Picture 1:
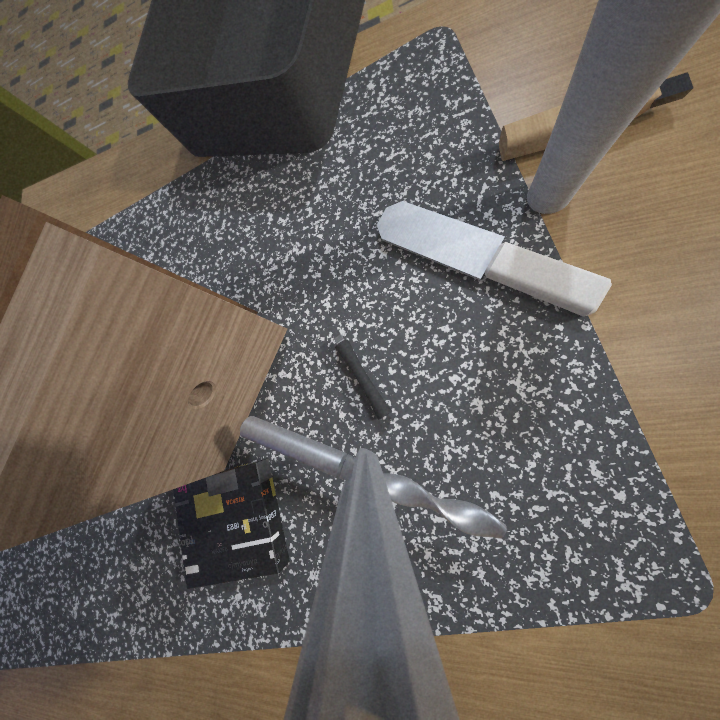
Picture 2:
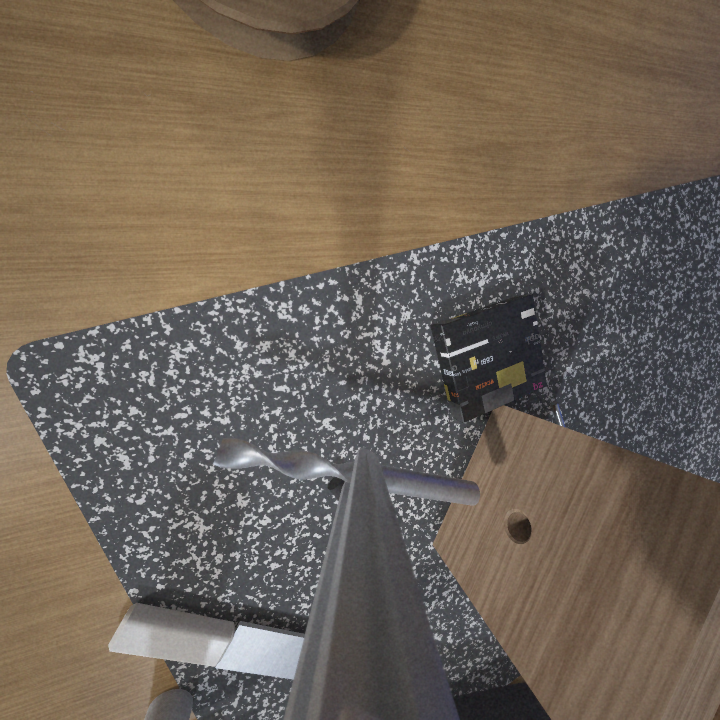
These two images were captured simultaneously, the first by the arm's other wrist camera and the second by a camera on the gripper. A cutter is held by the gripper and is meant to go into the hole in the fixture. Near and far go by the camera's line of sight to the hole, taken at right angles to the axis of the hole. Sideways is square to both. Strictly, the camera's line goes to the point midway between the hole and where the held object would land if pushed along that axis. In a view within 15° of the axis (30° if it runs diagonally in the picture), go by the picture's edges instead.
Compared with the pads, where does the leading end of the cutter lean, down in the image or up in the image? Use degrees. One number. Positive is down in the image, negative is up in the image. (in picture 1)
8
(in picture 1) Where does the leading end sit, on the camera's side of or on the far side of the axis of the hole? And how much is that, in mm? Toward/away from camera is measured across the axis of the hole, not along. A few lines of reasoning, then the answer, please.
Picture 1: leading end at x=246, y=425, hole at x=202, y=394
Picture 2: leading end at x=473, y=493, hole at x=517, y=525
Let g be the gap along the axis, d the offset away from picture 1's camera, and s the offset downward in picture 1
s ≈ 1.6 mm
In picture 1 it looks 26.1 mm out along the axis: 0.76 g + 0.65 d = 26.1
In picture 2 it looks -9.0 mm across the axis (down is positive): -0.74 d - 0.67 s = -9.0
Solving: g = 25.2 mm, d = 10.7 mm
So: far side, 10.7 mm
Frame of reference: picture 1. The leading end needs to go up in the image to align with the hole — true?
yes
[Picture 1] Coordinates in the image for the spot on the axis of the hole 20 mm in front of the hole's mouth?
x=230, y=412
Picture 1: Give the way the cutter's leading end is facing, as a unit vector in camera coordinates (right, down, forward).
[-0.92, -0.27, 0.27]
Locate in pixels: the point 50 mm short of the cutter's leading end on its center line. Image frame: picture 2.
x=388, y=479
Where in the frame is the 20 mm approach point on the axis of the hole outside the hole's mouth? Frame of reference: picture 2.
x=489, y=517
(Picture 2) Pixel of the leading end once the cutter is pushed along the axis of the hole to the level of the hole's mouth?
x=507, y=504
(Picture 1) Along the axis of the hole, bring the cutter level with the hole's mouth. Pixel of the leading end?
x=212, y=404
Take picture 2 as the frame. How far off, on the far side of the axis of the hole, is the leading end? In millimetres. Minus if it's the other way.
6.3
